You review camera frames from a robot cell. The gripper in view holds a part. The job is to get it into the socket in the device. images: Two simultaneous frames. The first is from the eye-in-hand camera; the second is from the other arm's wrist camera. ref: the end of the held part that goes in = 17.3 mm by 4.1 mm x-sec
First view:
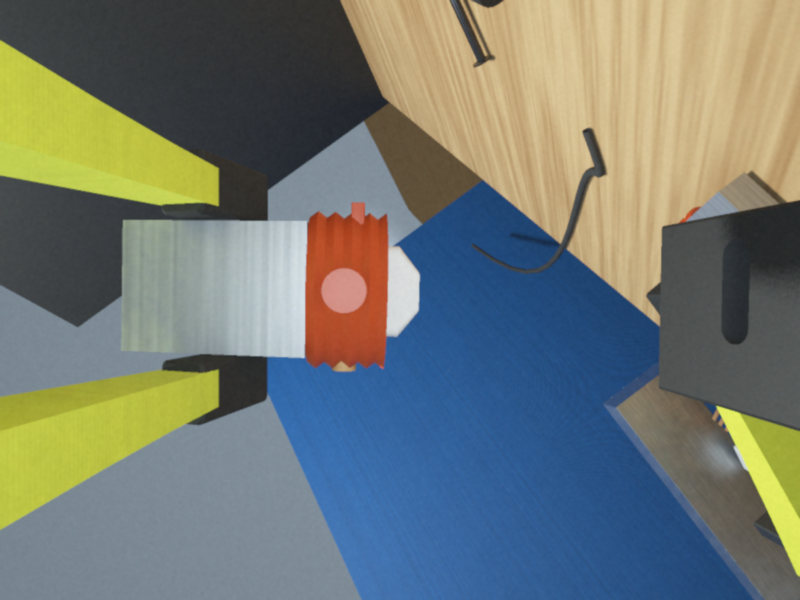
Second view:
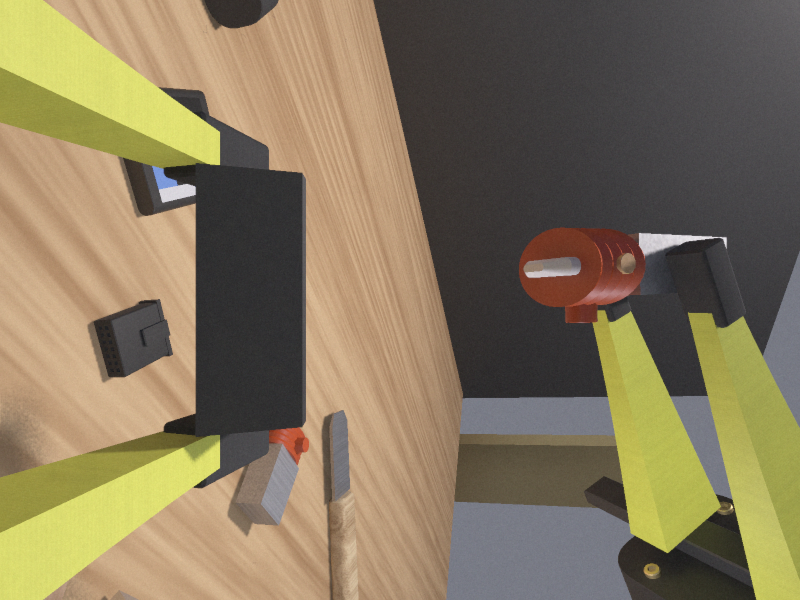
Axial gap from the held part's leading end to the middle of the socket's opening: 58 mm
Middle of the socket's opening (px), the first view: (735, 291)
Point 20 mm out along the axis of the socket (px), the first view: (635, 291)
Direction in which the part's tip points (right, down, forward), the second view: [-0.92, 0.03, -0.38]
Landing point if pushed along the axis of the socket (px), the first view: (695, 294)
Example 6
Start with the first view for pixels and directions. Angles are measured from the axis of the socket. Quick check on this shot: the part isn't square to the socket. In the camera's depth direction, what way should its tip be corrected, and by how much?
Away from the camera, 2°
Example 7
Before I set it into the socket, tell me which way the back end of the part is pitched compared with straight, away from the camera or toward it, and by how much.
Away from the camera by 2°
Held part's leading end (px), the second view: (533, 268)
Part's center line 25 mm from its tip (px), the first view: (286, 289)
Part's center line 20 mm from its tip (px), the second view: (598, 267)
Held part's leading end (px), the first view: (418, 292)
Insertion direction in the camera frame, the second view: [-0.93, 0.00, -0.37]
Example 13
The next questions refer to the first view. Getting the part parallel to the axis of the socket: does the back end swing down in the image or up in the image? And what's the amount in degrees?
1° down
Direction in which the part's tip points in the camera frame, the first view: [0.99, 0.02, 0.10]
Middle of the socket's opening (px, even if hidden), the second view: (283, 315)
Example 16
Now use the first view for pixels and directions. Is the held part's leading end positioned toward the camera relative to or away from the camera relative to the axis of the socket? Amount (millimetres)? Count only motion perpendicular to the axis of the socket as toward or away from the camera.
11 mm away
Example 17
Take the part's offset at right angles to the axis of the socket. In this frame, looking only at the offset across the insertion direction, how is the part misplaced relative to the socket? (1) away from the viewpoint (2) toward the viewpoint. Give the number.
1
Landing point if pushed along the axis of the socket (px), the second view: (284, 261)
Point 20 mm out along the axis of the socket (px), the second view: (380, 314)
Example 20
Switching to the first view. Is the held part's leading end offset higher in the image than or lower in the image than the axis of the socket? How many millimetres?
1 mm lower
